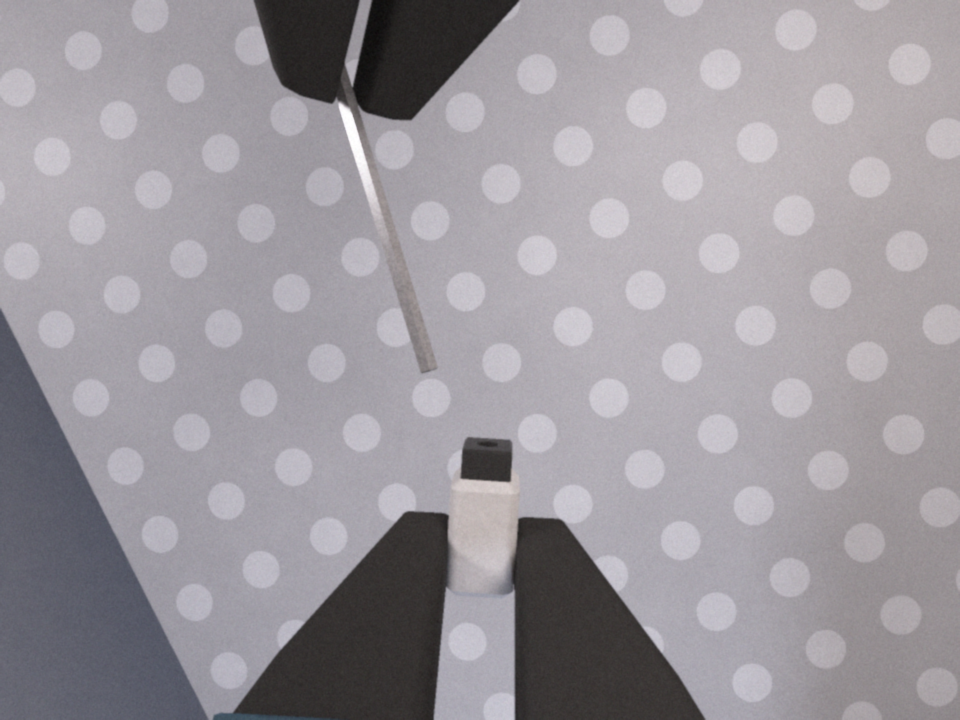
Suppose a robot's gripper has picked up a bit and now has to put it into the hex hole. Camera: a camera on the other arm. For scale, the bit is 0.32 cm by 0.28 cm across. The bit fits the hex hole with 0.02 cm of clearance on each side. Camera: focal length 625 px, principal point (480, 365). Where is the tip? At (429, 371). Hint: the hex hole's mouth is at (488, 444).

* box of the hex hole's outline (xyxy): [478, 441, 497, 446]
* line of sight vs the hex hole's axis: 75.5 degrees
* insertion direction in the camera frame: [-0.06, 0.99, 0.13]
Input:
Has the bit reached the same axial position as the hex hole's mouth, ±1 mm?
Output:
no
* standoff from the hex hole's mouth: 11.7 mm
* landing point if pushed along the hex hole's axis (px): (426, 444)
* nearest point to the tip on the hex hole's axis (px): (492, 372)
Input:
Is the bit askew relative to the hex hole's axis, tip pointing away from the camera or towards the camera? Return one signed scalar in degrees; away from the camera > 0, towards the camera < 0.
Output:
-8.8
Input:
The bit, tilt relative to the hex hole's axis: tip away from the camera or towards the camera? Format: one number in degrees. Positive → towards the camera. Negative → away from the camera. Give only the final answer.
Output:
8.8
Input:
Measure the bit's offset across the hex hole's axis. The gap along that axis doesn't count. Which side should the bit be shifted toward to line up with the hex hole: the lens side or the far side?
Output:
the far side
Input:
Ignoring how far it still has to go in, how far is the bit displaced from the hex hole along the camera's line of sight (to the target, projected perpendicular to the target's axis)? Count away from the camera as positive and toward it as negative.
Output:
-2.3 mm
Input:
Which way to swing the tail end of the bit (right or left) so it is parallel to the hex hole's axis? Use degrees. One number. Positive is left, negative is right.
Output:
-20.0
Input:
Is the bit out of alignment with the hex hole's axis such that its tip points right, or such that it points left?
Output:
right
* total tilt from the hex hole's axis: 21.8 degrees
